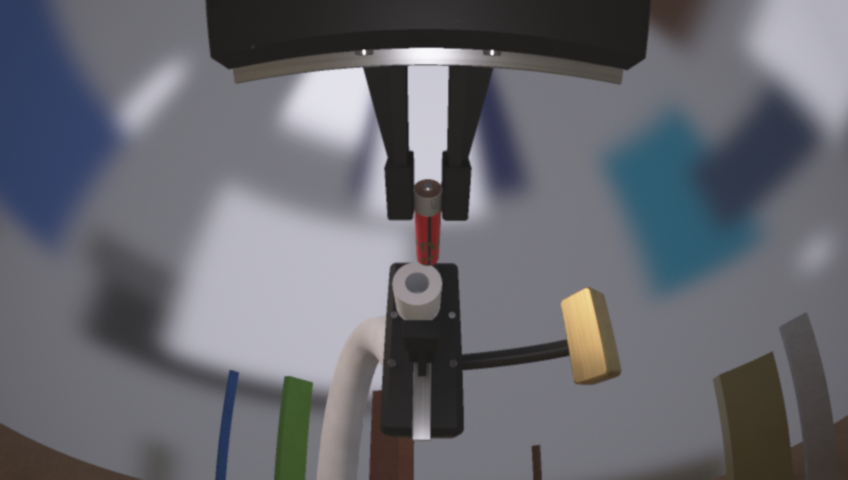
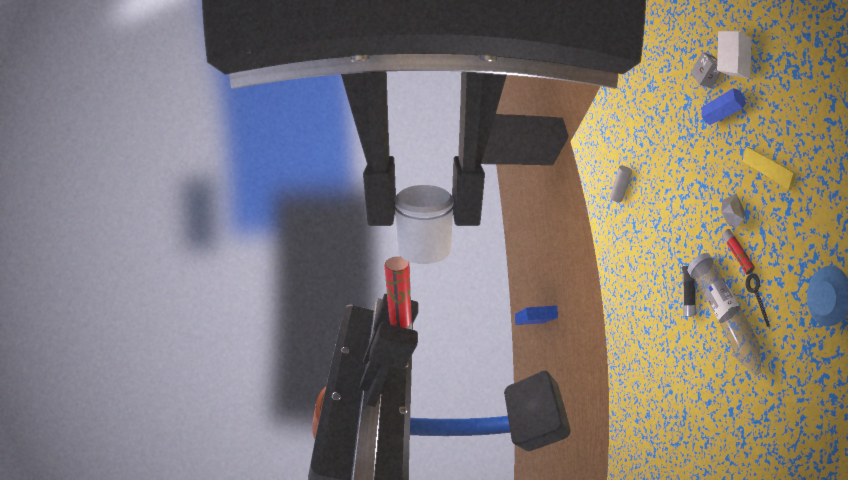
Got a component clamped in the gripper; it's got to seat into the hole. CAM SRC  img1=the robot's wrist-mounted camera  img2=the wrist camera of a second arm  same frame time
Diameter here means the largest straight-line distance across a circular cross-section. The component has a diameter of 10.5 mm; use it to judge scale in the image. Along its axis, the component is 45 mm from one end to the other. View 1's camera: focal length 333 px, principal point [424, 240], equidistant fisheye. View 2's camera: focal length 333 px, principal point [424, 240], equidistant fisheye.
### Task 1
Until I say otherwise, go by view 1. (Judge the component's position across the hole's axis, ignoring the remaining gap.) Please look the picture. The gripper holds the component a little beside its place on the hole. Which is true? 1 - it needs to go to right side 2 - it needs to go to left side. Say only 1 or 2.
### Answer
2
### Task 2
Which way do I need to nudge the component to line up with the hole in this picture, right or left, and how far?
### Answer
Left, 5.0 mm
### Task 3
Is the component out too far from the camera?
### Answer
Yes
